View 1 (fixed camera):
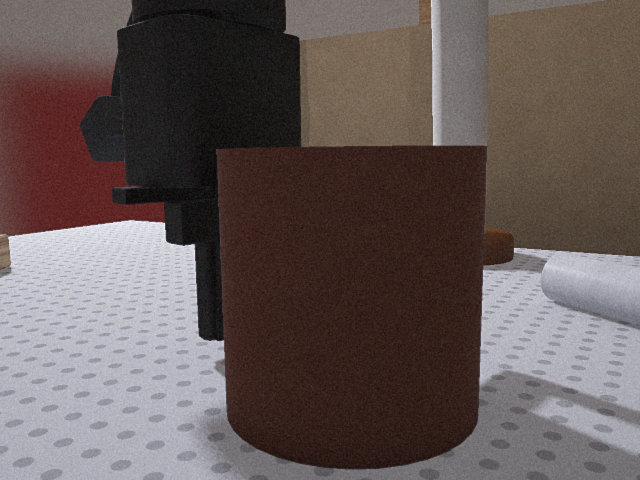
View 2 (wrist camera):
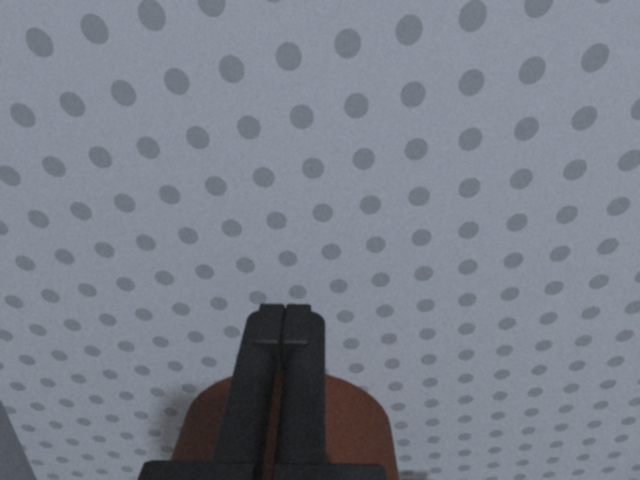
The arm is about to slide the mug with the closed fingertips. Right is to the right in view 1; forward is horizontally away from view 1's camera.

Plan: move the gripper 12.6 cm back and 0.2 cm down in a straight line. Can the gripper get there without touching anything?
No
